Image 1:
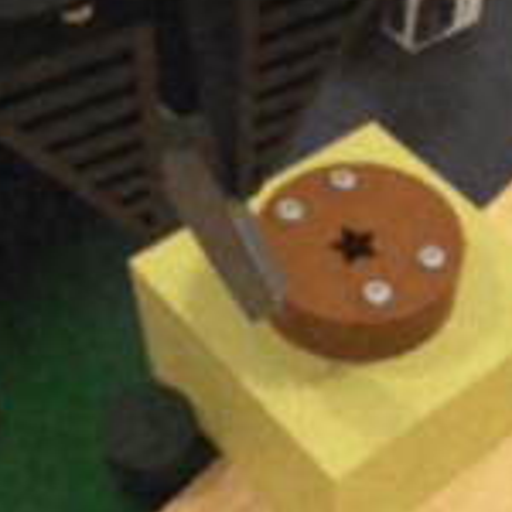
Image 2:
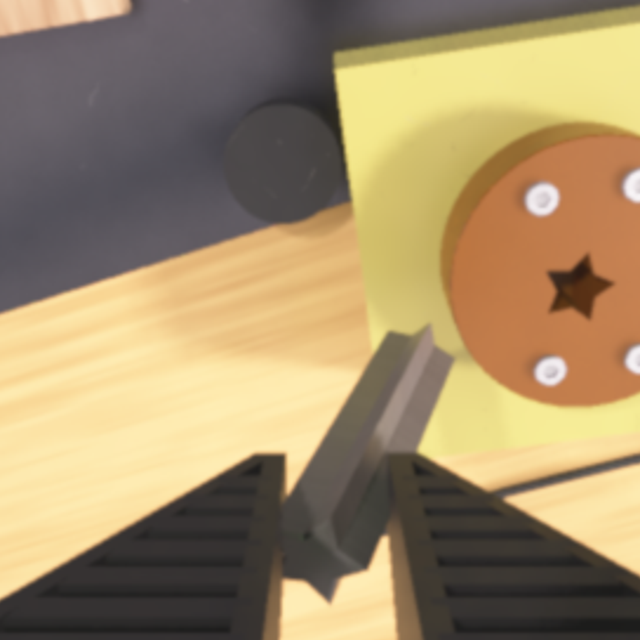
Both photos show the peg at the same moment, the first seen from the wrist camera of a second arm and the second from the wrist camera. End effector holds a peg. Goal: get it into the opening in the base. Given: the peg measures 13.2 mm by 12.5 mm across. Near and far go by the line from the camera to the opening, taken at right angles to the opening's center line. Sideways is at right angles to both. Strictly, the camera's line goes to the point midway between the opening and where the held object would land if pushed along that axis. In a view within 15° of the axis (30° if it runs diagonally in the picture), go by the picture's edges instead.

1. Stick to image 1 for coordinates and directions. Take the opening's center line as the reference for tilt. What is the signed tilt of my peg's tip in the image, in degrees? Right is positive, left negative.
13°

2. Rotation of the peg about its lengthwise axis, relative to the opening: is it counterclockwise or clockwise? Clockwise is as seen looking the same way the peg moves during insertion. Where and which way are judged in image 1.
Clockwise

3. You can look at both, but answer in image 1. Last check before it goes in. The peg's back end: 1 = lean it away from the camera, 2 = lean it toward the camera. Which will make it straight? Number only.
1

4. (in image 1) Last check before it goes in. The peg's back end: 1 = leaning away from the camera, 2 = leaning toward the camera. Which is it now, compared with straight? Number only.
2

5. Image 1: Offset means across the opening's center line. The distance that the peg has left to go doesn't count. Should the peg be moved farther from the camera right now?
Yes

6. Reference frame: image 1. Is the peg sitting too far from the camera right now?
No

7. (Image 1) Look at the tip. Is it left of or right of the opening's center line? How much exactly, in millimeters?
Left, 21 mm

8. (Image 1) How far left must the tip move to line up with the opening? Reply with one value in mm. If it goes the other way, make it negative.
-21

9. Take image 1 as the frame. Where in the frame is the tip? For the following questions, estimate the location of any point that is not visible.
(264, 300)

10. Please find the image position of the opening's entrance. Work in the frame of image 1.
(354, 245)

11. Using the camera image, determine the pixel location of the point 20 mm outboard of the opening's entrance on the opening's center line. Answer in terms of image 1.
(357, 186)

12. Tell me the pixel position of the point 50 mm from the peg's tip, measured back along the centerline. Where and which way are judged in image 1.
(192, 177)

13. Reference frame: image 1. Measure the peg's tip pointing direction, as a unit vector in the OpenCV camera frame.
[0.19, 0.35, 0.92]

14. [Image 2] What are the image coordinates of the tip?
(418, 353)

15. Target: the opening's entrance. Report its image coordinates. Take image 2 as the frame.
(577, 288)

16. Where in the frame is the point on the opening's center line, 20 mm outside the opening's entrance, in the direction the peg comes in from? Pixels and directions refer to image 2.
(608, 324)

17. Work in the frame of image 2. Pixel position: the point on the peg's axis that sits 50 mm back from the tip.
(342, 504)

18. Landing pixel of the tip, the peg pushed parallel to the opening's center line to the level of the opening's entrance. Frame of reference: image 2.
(414, 337)

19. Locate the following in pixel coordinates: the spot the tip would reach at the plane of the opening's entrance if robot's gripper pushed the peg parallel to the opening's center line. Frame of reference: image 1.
(265, 322)
